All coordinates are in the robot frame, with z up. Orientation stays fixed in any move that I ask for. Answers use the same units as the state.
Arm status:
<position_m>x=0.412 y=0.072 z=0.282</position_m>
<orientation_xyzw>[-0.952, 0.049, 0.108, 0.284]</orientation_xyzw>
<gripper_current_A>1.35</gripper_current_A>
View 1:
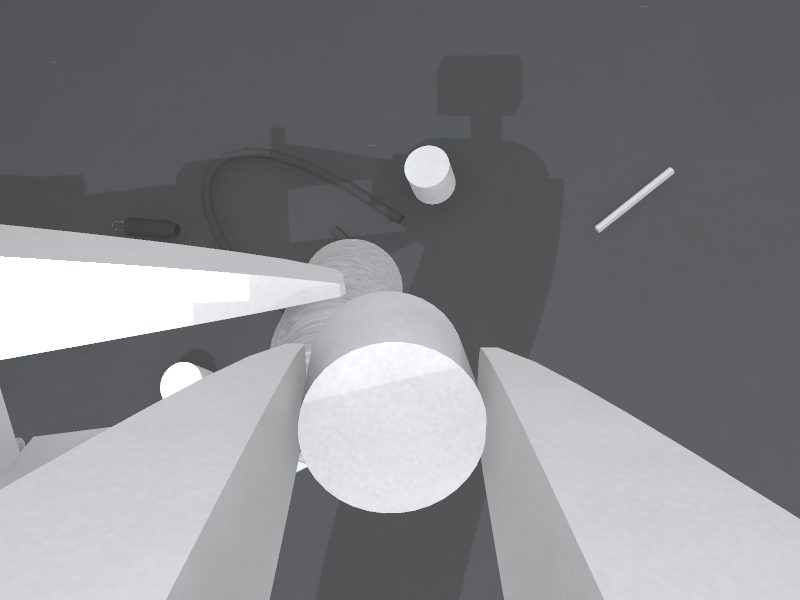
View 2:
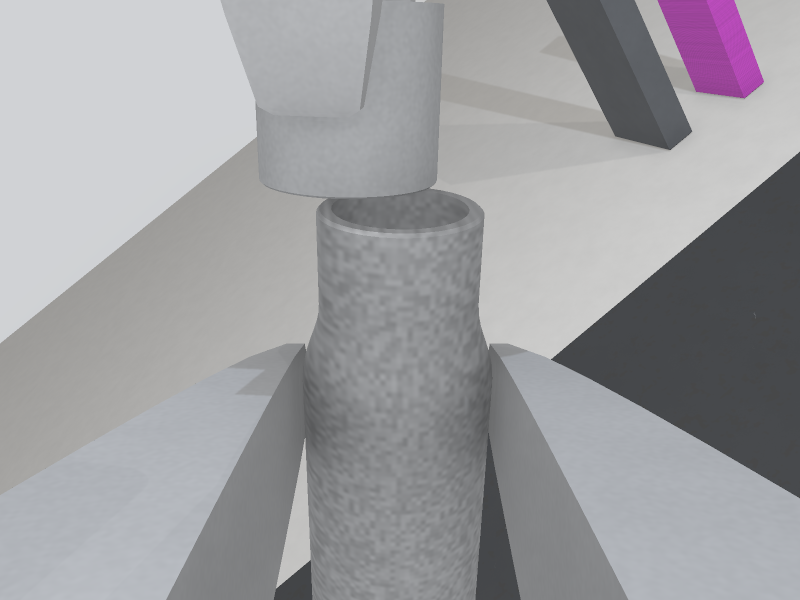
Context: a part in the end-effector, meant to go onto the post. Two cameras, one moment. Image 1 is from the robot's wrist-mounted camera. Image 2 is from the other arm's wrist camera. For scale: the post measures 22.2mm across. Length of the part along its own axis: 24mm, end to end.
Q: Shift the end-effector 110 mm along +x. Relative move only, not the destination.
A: x=0.110 y=0.000 z=0.000
